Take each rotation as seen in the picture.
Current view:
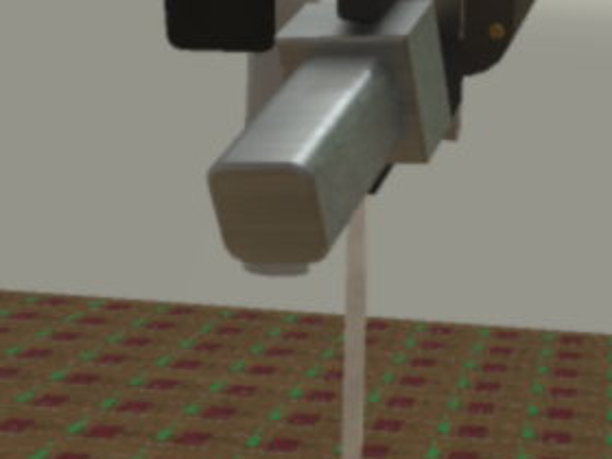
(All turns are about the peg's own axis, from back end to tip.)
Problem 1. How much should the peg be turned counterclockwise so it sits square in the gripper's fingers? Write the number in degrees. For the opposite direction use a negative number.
-11
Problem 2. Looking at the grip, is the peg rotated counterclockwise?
Yes
